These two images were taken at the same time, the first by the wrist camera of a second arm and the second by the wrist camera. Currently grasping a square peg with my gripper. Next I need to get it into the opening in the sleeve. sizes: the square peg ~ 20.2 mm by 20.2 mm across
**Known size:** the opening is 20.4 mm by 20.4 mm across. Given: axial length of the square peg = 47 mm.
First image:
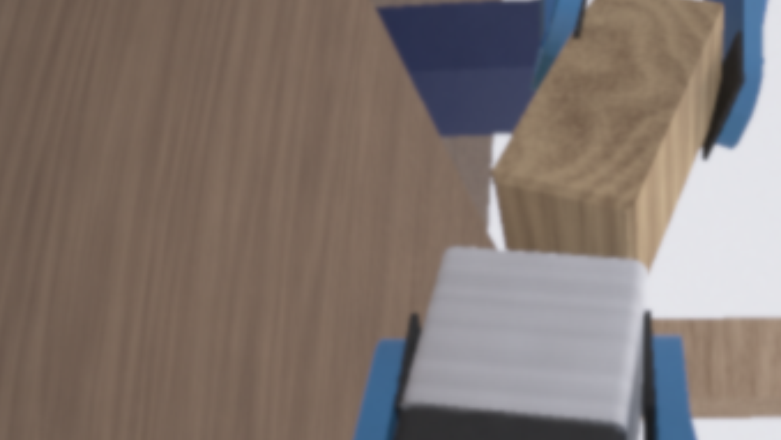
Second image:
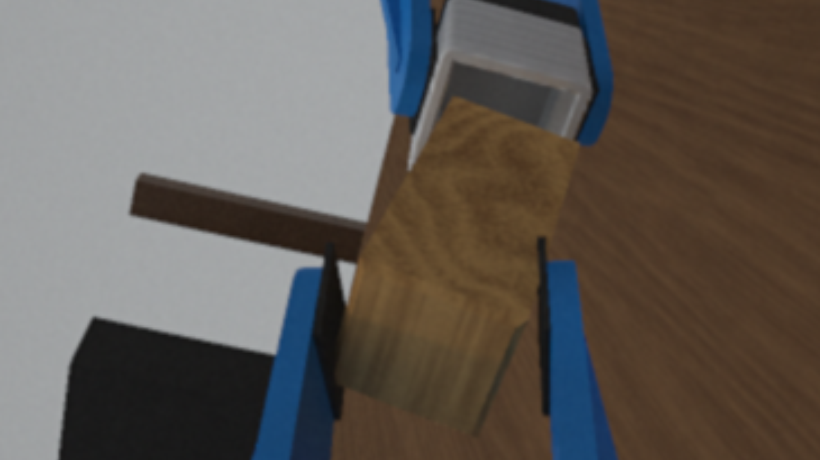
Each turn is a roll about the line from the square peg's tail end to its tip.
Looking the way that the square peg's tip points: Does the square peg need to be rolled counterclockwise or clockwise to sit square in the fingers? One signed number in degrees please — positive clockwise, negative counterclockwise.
-19.3
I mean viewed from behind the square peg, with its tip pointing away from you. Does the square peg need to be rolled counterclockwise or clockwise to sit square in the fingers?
Counterclockwise
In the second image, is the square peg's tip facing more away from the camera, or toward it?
Away
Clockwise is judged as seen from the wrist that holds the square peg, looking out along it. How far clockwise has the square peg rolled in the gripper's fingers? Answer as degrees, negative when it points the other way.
19.3
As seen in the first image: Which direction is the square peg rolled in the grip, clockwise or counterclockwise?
Counterclockwise
